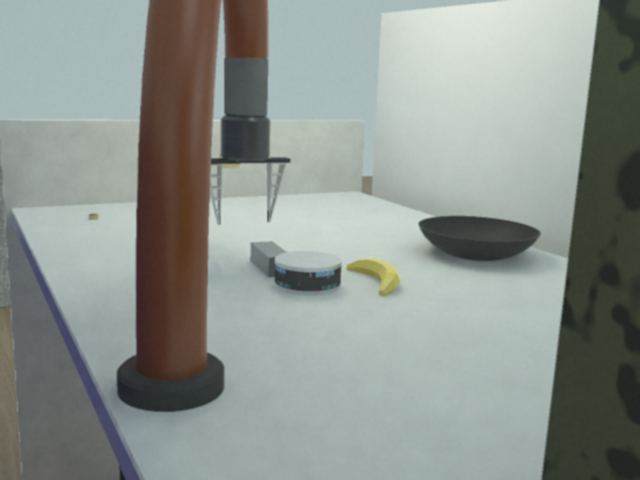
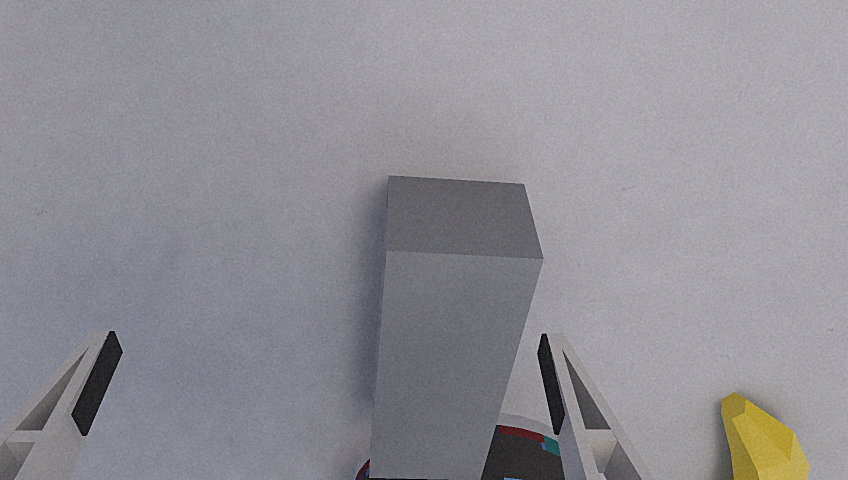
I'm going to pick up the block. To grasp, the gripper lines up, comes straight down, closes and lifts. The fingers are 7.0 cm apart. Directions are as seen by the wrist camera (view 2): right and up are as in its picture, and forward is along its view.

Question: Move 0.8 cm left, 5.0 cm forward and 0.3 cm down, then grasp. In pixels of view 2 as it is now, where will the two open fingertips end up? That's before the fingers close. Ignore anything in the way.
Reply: [184, 322] and [471, 324]

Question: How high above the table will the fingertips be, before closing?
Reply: 1.9 cm

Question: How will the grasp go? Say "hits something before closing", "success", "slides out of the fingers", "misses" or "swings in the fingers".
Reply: hits something before closing
